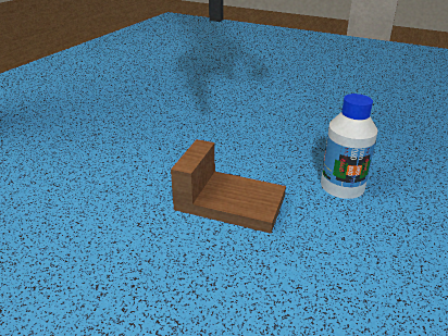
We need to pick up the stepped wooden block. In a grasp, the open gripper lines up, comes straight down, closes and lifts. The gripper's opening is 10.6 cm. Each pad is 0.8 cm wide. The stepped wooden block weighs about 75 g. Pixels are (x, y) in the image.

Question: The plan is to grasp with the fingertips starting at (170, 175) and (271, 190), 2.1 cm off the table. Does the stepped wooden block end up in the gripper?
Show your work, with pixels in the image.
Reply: Way in: clear.
The fingers overlap it by 2.8 cm from their tips.
Width at the pads: 2.1 cm
Once gripped, the pads press on it head-on.
Weight: about 75 g
Center of mass: (217, 187), 2.5 cm horizontally from the middle of where it's gripped
The pads can hold that.
Answer: Yes.
